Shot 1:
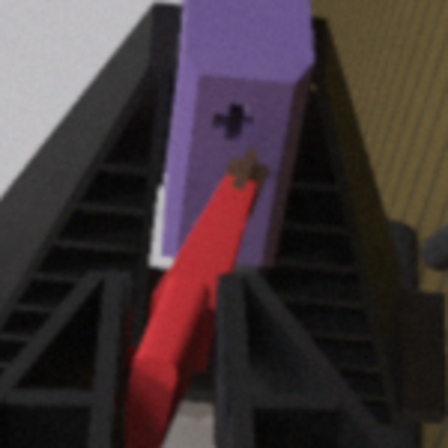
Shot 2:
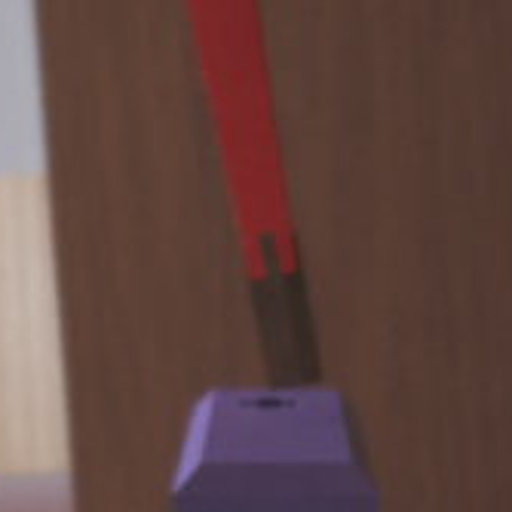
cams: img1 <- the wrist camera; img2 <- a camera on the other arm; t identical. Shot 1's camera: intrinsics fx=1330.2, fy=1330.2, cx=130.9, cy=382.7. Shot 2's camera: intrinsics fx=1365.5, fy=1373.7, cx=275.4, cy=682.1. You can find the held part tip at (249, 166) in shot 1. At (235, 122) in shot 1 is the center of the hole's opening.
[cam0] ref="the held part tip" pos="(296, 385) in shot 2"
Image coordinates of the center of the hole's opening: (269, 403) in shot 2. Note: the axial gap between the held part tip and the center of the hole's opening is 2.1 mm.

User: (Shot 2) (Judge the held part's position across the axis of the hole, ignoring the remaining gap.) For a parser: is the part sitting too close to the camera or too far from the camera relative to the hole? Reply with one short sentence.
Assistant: It is too close to the camera.
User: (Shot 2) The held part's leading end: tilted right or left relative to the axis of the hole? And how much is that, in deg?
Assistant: Right, 11 degrees
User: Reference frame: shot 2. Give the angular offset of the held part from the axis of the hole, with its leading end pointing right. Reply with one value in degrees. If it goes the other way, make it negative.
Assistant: 11
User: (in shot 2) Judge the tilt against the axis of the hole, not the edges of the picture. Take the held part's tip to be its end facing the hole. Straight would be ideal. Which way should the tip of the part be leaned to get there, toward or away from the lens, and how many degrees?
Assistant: Away from the lens, 14°
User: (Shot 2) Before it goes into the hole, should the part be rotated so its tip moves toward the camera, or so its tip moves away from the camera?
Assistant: It should be rotated so its tip moves away from the camera.
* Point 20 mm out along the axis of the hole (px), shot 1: (234, 242)
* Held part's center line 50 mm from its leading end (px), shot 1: (149, 403)
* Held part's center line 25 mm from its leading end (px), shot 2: (231, 46)
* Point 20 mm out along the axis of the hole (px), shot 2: (269, 133)
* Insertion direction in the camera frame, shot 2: [0.00, 0.92, 0.39]
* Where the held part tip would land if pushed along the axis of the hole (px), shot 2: (296, 413)
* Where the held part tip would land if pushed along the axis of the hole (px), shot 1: (249, 154)
